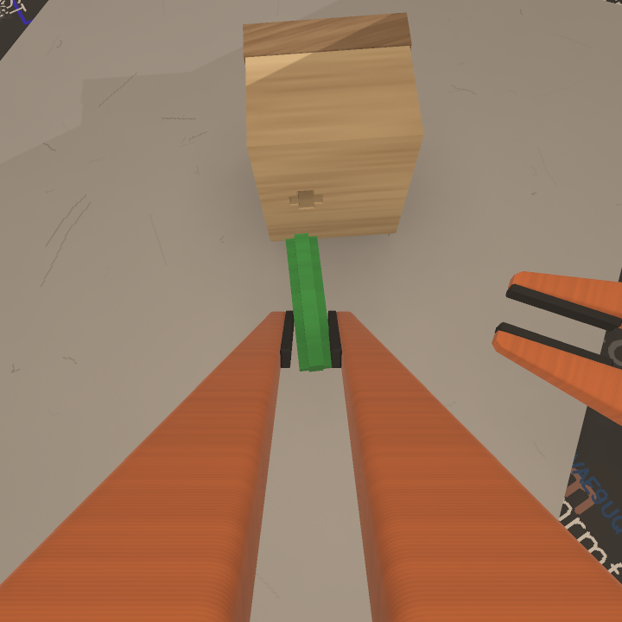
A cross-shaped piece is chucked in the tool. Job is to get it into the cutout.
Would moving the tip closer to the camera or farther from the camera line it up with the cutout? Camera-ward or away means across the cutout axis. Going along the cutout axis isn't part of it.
farther

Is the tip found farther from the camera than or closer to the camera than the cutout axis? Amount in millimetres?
closer, 2.6 mm

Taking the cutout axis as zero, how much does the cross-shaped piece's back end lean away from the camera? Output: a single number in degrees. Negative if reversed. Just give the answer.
3

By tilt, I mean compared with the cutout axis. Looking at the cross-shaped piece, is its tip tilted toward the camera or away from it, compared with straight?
toward

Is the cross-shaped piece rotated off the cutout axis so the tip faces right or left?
left

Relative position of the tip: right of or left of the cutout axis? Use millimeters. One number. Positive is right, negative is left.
-2.1

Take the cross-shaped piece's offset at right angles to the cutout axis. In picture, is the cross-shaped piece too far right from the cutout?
No

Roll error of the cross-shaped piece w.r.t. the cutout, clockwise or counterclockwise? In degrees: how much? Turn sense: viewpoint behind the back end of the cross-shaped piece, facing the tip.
clockwise, 2°

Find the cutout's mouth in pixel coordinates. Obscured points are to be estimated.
(305, 200)

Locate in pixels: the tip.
(301, 240)

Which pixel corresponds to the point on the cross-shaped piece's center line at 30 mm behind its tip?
(312, 336)

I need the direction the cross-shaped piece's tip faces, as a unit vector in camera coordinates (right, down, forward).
[-0.11, -0.95, 0.28]

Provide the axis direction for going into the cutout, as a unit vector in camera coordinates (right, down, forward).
[-0.06, -0.94, 0.32]

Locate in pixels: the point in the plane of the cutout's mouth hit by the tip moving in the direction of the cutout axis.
(298, 196)
